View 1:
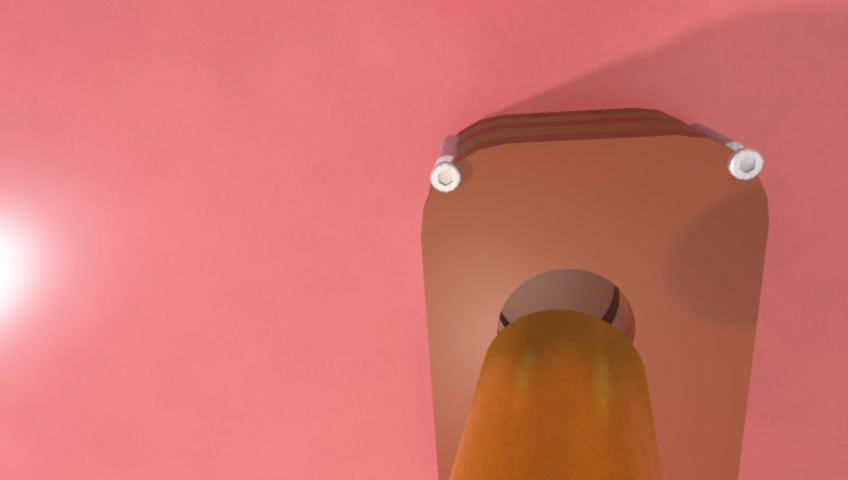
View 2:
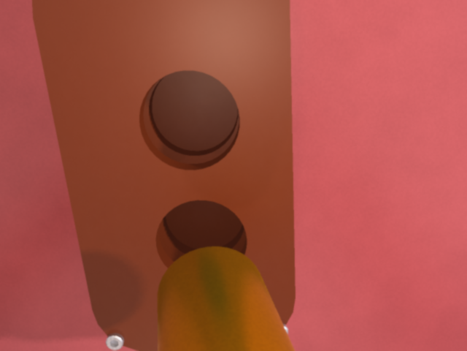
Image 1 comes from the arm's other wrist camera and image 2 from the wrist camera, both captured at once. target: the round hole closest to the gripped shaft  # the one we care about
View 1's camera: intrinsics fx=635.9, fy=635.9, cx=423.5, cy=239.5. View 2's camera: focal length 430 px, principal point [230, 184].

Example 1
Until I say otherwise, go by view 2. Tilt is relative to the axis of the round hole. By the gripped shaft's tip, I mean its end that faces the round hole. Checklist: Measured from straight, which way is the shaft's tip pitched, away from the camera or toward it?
The tip is pitched 2° away from the camera.
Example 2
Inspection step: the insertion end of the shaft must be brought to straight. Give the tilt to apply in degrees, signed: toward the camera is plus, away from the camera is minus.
2°
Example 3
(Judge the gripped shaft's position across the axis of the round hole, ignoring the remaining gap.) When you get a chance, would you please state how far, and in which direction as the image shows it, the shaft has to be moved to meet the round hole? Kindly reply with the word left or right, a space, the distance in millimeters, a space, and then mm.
left 3.8 mm
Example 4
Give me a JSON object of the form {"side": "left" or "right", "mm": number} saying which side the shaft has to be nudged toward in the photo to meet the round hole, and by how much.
{"side": "left", "mm": 3.8}
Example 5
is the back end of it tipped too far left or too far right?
right
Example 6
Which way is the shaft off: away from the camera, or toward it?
away
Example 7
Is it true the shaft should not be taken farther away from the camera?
Yes
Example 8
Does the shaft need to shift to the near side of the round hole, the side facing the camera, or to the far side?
near
